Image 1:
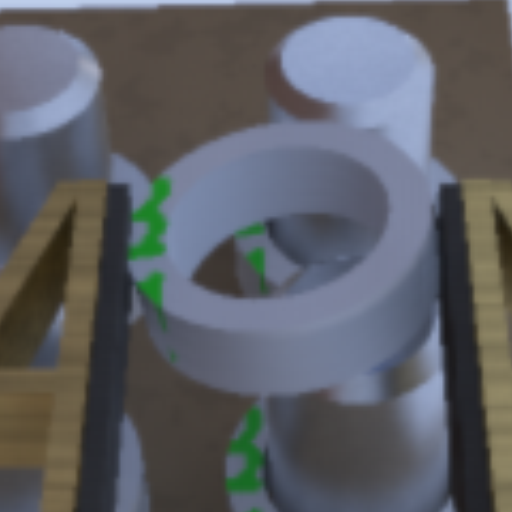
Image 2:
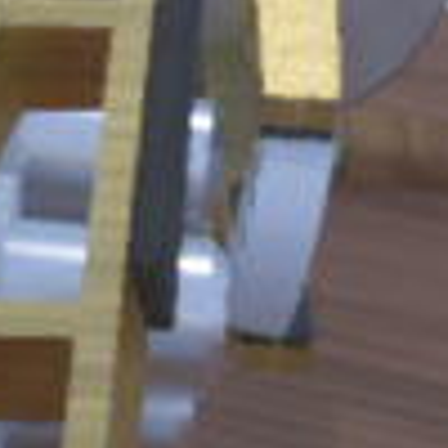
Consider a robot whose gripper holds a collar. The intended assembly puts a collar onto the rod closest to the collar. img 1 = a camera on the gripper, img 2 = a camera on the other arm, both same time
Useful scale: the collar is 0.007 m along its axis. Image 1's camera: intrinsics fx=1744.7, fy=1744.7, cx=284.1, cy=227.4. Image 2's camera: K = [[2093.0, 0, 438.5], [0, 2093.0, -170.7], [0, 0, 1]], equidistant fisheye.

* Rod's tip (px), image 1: [358, 313]
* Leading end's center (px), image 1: [292, 286]
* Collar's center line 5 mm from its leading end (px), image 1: [281, 239]
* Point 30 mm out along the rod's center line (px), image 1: [356, 20]
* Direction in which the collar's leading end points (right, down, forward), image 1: [0.17, 0.74, 0.66]
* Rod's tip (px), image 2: [218, 172]
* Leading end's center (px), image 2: [242, 218]
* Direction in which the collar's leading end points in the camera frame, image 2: [-0.96, -0.26, -0.11]
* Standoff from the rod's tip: 3.2 mm
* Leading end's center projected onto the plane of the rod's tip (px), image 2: [213, 215]
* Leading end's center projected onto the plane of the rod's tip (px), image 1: [293, 312]

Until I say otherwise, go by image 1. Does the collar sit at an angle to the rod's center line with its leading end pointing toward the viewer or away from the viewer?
Toward

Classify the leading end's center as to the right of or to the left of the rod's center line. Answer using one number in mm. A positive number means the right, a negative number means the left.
-5.1

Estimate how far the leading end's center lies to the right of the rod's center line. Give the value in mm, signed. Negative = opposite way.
-5.1

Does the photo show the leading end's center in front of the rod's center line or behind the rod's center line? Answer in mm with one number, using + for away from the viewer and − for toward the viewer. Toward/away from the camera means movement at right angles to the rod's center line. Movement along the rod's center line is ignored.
0.2

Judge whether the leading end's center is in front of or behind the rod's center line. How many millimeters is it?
0.2 mm behind

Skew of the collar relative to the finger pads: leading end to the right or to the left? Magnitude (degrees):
9.6 degrees right

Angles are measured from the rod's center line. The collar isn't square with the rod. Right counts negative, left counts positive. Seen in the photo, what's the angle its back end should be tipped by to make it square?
-7.6°

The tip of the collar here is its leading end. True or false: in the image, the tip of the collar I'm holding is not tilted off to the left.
True

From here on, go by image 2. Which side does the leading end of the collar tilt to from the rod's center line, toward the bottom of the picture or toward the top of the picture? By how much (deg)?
8.7 degrees up
